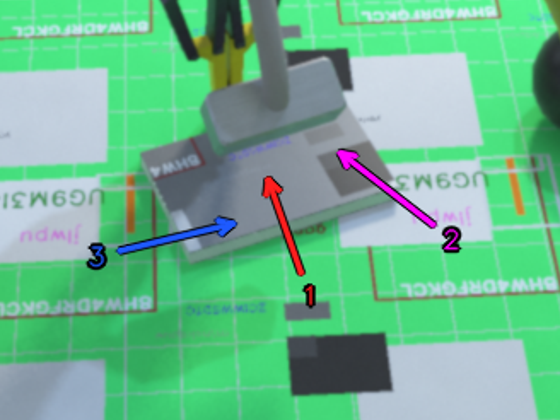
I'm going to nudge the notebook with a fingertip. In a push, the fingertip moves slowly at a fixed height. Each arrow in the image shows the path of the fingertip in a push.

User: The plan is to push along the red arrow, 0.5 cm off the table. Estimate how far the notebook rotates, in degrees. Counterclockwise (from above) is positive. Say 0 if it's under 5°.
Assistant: 0

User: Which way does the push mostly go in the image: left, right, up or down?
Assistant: up
